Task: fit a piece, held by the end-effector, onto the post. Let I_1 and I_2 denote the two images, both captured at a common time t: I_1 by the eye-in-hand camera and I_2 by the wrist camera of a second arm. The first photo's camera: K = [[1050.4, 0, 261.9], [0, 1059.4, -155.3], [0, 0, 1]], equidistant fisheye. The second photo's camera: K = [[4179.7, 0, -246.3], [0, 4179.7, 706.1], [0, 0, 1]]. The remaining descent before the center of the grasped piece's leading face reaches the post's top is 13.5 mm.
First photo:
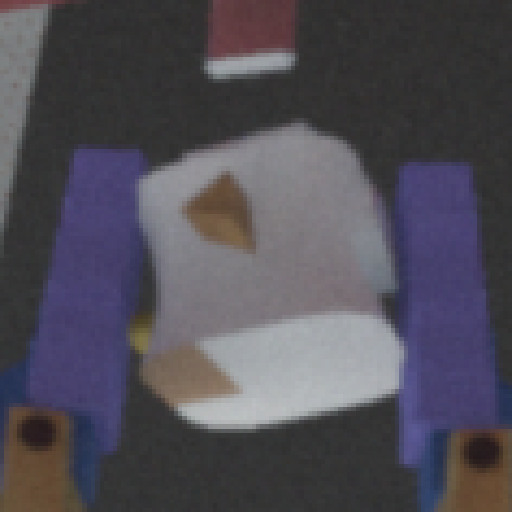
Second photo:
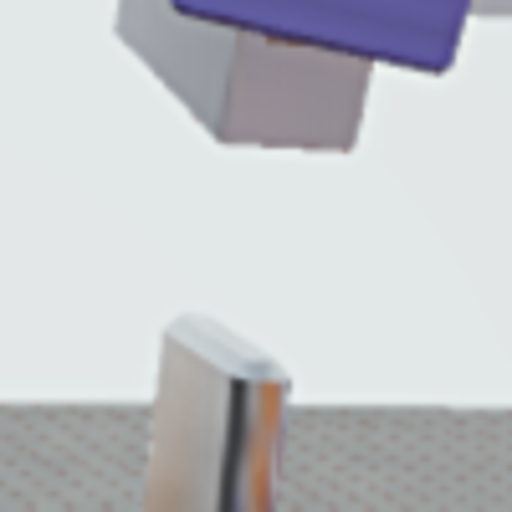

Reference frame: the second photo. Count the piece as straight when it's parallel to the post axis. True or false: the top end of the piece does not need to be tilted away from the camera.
False

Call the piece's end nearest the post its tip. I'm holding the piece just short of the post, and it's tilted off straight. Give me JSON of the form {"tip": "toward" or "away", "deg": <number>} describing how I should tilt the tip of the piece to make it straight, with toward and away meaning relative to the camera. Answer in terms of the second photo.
{"tip": "toward", "deg": 9}

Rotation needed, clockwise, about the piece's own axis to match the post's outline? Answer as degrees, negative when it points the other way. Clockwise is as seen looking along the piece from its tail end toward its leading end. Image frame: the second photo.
1

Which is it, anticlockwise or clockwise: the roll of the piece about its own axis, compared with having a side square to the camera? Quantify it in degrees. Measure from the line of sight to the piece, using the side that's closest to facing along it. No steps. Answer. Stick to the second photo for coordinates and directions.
23° anticlockwise

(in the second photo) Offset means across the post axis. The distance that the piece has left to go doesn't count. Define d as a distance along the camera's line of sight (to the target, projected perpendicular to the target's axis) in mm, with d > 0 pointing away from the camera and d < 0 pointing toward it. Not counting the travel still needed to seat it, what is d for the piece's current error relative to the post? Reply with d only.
-1

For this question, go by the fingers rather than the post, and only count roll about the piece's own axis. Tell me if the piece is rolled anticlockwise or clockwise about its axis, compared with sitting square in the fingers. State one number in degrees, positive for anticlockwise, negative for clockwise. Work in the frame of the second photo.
19
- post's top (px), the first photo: (250, 68)
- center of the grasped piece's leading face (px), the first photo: (251, 152)
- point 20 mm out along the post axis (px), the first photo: (243, 186)
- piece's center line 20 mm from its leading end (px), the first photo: (268, 275)
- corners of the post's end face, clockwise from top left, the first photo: (210, 70), (287, 59), (290, 66), (214, 77)
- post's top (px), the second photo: (227, 337)
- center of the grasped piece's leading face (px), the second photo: (230, 91)
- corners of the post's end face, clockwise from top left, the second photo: (176, 313), (206, 313), (281, 362), (250, 361)
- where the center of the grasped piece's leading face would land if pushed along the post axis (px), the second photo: (202, 337)
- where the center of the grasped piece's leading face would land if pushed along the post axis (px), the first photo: (256, 74)
